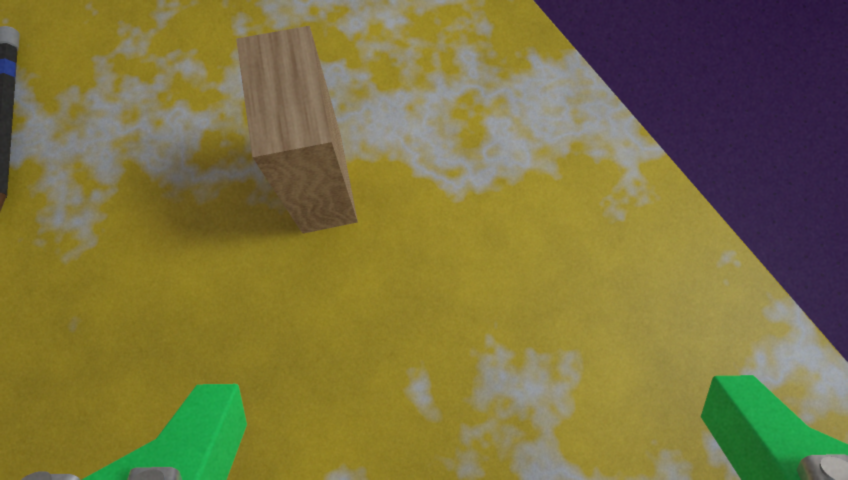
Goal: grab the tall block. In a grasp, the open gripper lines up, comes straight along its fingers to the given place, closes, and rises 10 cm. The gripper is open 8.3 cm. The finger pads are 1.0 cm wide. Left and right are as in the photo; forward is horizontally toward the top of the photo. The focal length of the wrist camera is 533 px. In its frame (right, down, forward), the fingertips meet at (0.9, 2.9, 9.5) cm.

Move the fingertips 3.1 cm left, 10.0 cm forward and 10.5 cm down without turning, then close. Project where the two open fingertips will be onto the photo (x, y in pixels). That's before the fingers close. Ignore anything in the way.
(273, 160) and (469, 157)

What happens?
A finger hits the tall block on the way in.
